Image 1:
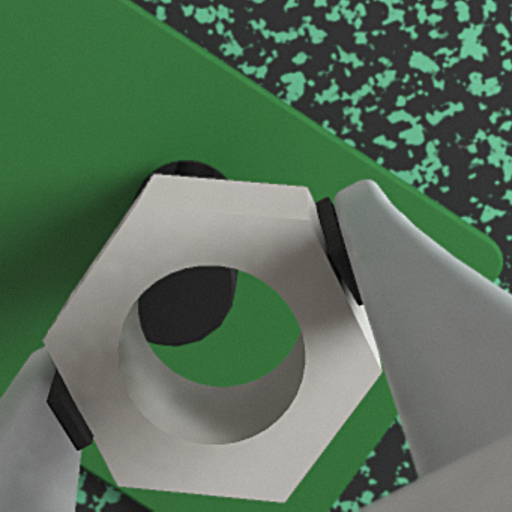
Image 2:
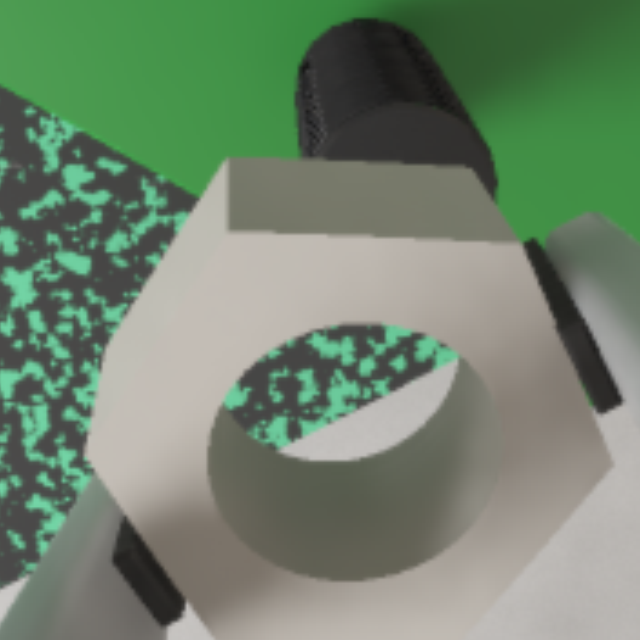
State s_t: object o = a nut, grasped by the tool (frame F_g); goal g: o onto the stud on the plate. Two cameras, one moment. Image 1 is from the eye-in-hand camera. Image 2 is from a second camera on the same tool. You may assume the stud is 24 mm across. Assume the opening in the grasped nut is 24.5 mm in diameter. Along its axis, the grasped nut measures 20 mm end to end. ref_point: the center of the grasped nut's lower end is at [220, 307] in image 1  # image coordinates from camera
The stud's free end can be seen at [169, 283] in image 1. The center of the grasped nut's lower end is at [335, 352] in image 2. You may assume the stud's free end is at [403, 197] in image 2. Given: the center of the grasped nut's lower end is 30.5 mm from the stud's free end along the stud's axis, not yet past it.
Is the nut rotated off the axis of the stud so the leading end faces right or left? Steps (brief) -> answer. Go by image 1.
Leading end at [220, 307]
20 mm back along its center line: [211, 355]
If it were straight, that would be at [216, 353]
The difference has a component of 4.7 px left
At about 7.67 px/mm, that's 4.7 / 7.67 = 0.6 mm
Its rear end leans asin(0.6 / 20) = 2° that way, so its leading end points right
=> Right
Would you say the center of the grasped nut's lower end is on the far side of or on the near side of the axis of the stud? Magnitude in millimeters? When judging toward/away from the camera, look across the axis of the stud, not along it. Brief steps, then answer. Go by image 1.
Image 1: leading end at [220, 307], stud at [169, 283]
Image 2: leading end at [335, 352], stud at [403, 197]
Let g be the gap along the axis, d the offset away from image 1's camera, and s the offset to the right in image 1
s ≈ 8.7 mm
In image 1 it looks 1.7 mm out along the axis: 0.28 g + 0.96 d - 0.07 s = 1.7
In image 2 it looks 12.1 mm out along the axis: 0.34 g - 0.83 d - 0.44 s = 12.1
Solving: g = 30.8 mm, d = -6.6 mm
=> Near side, 6.6 mm
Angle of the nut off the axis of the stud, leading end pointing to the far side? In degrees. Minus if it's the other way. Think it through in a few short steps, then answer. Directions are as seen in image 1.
If it were straight, the nut would be seen about 17° from end-on
It's seen about 18° from end-on
Its rear end leans 18 - 17 = 1° to the far side, so its leading end points to the near side
=> -1
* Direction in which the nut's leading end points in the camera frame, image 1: [0.07, -0.14, 0.99]
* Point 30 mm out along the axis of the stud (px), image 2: [435, 299]
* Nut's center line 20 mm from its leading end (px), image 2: [356, 458]
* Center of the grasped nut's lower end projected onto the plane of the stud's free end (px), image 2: [322, 239]
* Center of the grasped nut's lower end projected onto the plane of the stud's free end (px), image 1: [225, 254]
